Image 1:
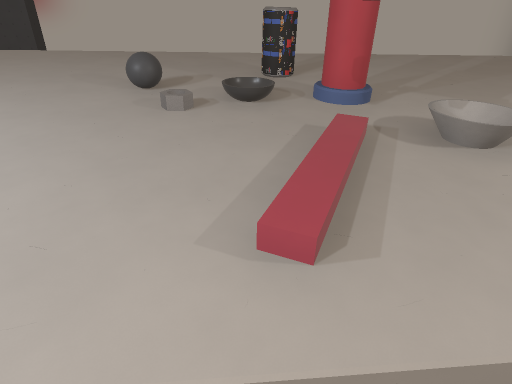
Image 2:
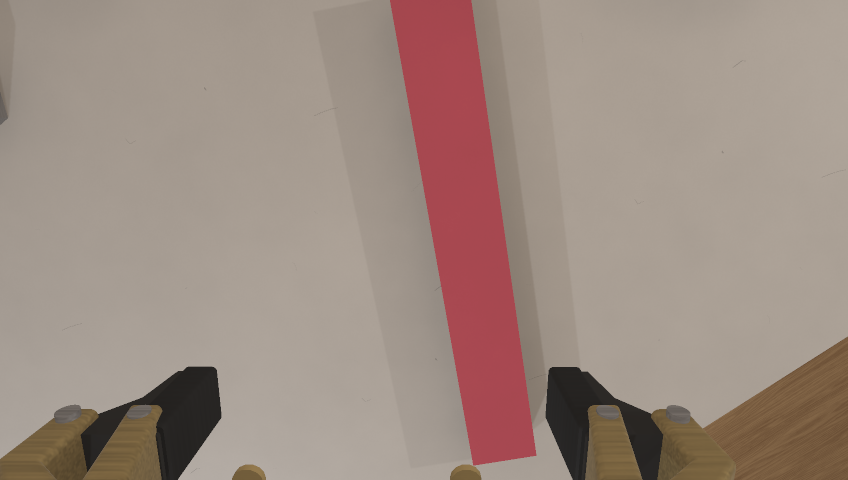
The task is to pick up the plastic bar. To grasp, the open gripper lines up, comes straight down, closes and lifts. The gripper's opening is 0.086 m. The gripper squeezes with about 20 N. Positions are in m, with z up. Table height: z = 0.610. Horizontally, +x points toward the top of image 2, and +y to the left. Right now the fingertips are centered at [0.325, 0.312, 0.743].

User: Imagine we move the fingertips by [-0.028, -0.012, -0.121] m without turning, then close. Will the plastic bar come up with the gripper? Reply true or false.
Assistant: false

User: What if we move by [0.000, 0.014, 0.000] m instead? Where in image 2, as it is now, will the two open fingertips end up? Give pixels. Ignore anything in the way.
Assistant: [165, 392] and [491, 393]

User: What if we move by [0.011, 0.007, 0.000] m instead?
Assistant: [190, 355] and [523, 356]

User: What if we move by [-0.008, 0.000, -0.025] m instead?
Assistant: [255, 373] and [524, 373]

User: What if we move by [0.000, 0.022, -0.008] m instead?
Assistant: [152, 377] and [460, 377]

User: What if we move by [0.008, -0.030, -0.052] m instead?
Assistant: [359, 296] and [592, 296]

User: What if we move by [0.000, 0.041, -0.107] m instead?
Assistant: [228, 273] and [405, 274]

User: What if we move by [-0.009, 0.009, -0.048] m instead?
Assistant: [254, 342] and [487, 343]
